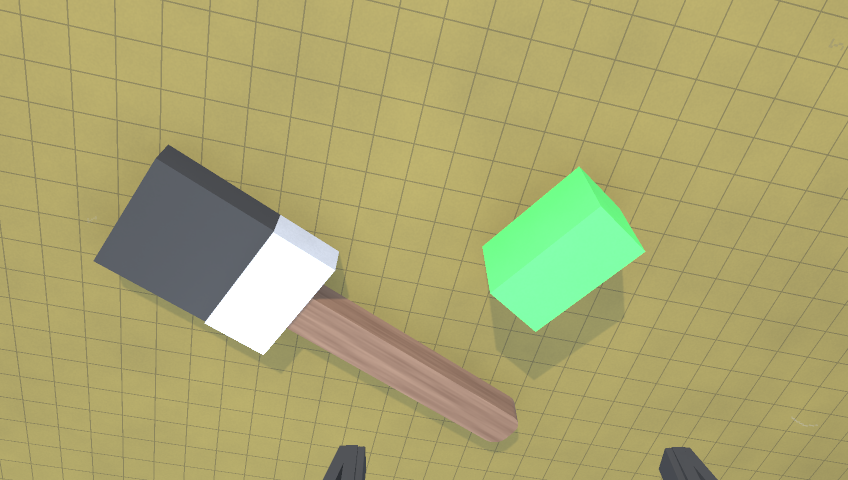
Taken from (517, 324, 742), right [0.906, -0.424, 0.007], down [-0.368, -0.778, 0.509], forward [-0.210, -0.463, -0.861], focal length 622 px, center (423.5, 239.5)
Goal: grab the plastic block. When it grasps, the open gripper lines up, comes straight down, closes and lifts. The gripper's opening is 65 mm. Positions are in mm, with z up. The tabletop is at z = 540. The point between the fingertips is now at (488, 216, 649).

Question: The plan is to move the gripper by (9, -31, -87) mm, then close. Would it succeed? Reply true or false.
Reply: false

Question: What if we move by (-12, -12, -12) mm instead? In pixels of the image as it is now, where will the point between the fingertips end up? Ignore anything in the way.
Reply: (480, 462)

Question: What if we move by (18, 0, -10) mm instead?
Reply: (581, 398)

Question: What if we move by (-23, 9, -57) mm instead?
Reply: (405, 307)

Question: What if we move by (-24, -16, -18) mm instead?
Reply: (440, 466)

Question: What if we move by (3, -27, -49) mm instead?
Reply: (532, 379)

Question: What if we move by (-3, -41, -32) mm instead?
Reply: (540, 458)

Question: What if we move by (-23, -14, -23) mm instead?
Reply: (440, 446)
